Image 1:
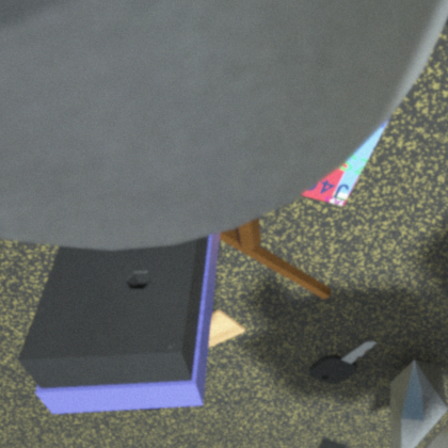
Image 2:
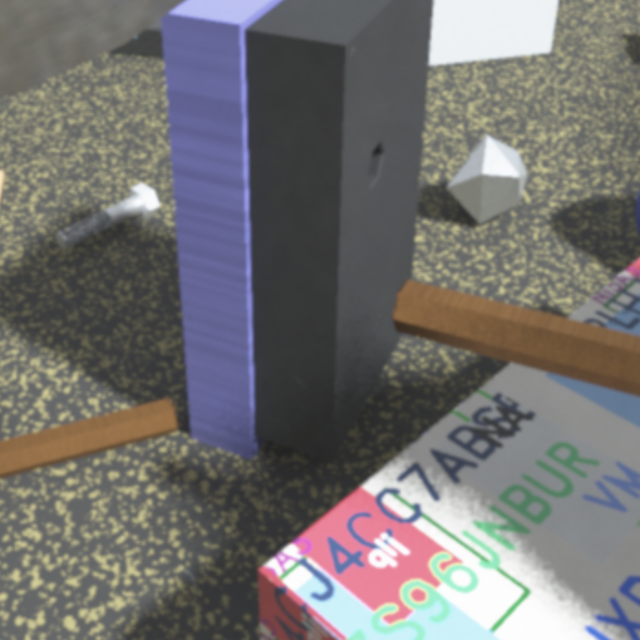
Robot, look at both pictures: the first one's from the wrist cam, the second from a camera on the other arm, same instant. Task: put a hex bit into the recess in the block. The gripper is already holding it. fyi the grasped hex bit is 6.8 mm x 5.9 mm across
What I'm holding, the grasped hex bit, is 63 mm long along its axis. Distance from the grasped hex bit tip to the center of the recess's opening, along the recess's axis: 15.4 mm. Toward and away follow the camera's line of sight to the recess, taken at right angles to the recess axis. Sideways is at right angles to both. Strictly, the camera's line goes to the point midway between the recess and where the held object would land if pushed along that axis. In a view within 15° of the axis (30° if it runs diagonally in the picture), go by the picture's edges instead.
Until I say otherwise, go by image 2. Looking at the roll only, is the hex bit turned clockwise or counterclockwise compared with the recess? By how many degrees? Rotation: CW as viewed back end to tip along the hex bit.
5 degrees clockwise
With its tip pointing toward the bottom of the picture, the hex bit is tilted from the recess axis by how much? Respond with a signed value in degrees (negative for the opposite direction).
1
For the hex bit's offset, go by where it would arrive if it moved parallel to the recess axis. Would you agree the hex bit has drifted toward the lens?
Yes
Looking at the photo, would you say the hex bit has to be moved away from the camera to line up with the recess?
Yes
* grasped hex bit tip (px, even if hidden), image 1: (249, 242)
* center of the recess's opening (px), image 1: (139, 280)
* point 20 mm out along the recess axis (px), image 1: (120, 232)
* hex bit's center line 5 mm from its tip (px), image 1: (247, 229)
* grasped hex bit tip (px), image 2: (399, 304)
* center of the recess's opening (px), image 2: (376, 164)
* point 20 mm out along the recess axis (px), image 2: (500, 191)
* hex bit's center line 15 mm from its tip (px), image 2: (518, 335)
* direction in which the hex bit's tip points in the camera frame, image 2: [-0.89, -0.20, 0.42]
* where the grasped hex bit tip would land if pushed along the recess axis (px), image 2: (288, 275)
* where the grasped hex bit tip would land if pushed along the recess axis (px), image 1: (254, 277)
